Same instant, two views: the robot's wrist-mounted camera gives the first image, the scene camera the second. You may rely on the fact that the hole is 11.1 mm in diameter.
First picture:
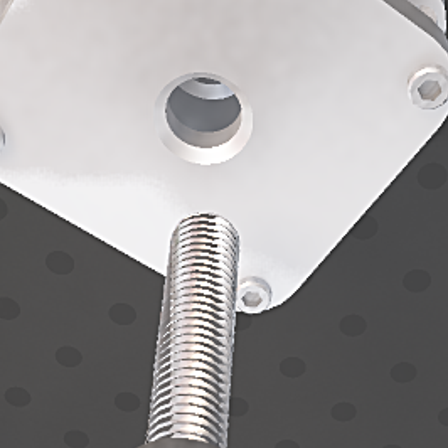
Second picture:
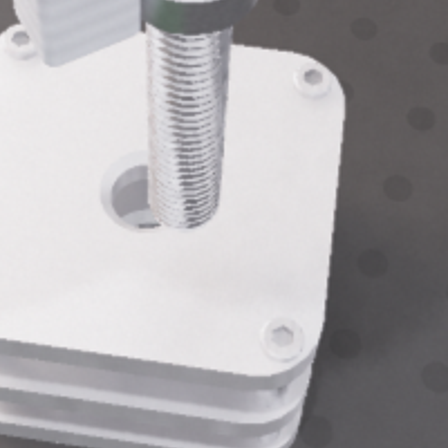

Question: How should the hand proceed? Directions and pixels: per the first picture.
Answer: Move the held part 2 mm to the left and 11 mm toward the viewer. Then slide it straight in.
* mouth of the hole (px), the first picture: [203, 119]
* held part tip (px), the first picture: [205, 240]
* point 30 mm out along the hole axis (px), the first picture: [190, 238]
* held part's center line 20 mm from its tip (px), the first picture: [197, 326]
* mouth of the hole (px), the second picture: [146, 190]
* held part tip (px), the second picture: [184, 202]
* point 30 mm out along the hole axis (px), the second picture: [144, 79]
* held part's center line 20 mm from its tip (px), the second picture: [186, 126]
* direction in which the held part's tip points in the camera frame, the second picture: [-0.02, 0.58, 0.81]
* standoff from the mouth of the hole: 14 mm
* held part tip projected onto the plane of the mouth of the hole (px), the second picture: [183, 248]
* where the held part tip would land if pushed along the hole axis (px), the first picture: [210, 187]

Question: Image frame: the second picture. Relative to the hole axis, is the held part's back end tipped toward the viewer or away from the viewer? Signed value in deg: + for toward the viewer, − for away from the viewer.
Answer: 0
